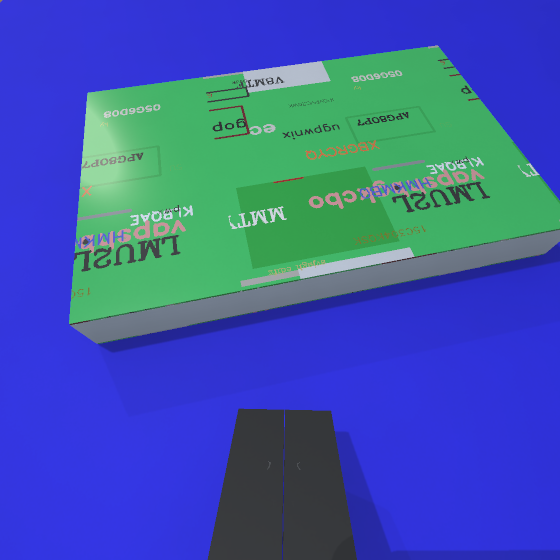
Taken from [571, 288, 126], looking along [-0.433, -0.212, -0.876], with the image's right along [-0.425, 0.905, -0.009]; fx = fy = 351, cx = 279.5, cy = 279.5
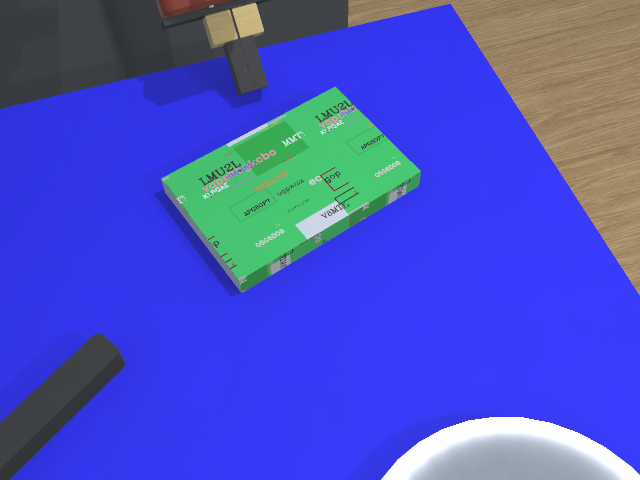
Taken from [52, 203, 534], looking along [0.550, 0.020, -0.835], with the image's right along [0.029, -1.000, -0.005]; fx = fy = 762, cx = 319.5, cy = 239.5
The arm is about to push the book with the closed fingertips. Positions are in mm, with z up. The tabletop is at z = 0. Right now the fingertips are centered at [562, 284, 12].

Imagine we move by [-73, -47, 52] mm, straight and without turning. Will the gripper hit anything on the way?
No
